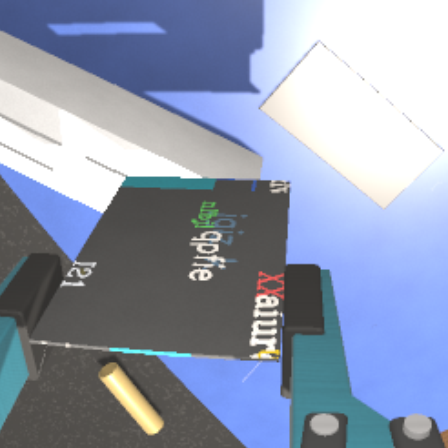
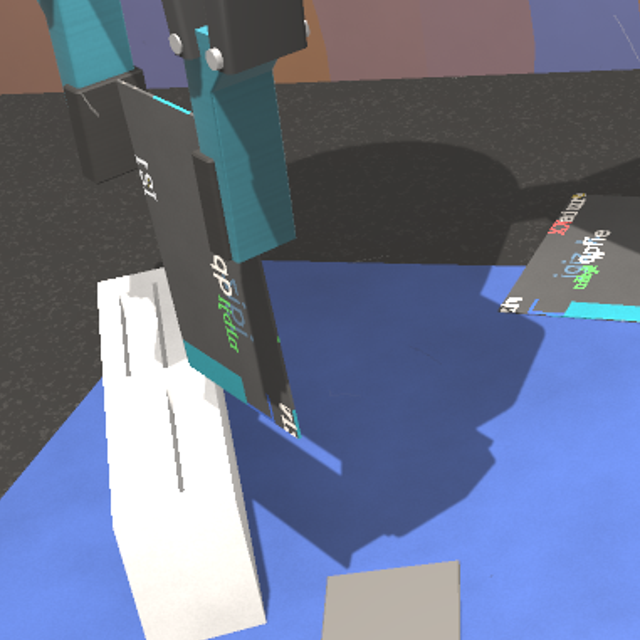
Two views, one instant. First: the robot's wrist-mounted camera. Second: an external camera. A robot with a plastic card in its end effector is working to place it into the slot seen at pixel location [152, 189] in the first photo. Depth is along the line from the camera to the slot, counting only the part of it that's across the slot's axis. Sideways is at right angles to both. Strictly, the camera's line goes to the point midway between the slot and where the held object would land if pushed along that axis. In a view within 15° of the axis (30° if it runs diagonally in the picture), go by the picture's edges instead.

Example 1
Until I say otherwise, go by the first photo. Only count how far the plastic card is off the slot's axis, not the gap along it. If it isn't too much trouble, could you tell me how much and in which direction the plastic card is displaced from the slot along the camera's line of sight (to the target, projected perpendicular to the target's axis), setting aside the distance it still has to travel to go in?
19.9 mm toward the camera
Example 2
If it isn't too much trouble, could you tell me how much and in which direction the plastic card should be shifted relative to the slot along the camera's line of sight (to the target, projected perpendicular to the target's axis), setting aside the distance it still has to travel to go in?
19.9 mm away from the camera
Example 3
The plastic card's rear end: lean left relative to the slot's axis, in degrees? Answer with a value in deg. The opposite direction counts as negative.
0
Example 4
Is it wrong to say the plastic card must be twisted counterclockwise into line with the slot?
Yes
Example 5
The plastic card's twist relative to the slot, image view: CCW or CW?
CCW
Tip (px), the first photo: [207, 178]
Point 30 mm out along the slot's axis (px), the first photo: [131, 230]
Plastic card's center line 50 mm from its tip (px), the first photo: [179, 260]
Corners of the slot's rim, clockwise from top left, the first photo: [87, 155], [219, 219], [217, 222], [85, 159]
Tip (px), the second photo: [243, 400]
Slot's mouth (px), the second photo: [174, 435]
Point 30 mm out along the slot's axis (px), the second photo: [149, 342]
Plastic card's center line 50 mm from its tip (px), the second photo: [203, 235]
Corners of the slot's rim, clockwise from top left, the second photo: [165, 386], [170, 385], [184, 489], [178, 490]
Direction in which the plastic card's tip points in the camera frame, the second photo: [0.13, 0.88, 0.46]
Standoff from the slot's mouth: 14.8 mm
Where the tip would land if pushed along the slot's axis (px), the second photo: [254, 446]
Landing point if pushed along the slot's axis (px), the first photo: [213, 161]
